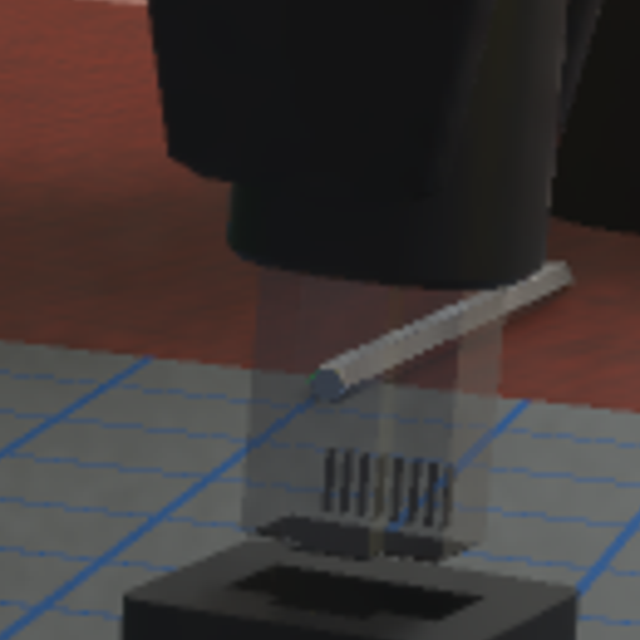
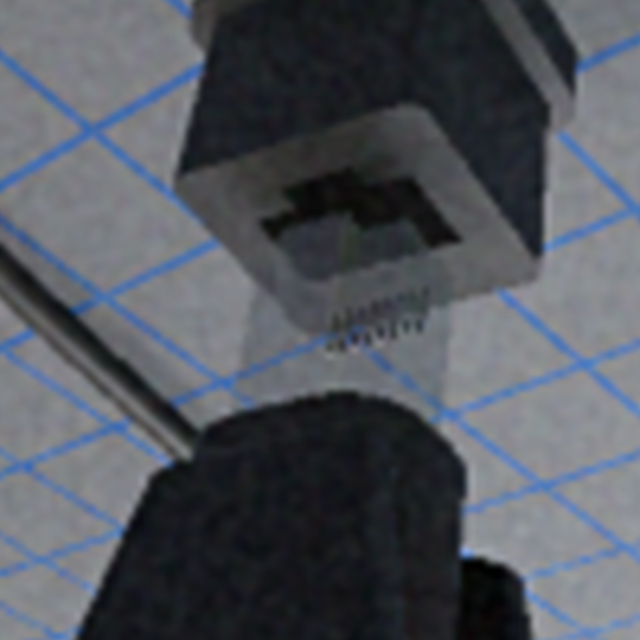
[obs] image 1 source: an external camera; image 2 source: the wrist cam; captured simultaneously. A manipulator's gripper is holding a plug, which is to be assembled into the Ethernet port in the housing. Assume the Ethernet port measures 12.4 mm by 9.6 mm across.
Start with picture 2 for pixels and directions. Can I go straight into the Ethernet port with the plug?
Yes. It's lined up and straight, so guide it straight in.
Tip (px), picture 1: (362, 539)
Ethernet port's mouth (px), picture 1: (355, 592)
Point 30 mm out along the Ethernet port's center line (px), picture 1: (400, 40)
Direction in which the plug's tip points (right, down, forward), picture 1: [-0.09, 0.99, 0.14]
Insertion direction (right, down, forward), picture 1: [-0.09, 0.99, 0.14]
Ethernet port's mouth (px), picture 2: (358, 231)
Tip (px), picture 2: (356, 267)
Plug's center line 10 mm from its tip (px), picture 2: (339, 389)
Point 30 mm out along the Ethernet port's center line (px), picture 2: (303, 630)
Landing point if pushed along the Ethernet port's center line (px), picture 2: (361, 234)
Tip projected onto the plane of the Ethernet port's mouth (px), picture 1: (358, 591)

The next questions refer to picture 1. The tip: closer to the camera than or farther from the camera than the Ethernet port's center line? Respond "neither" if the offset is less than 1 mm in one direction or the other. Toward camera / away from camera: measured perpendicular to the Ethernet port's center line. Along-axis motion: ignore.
neither
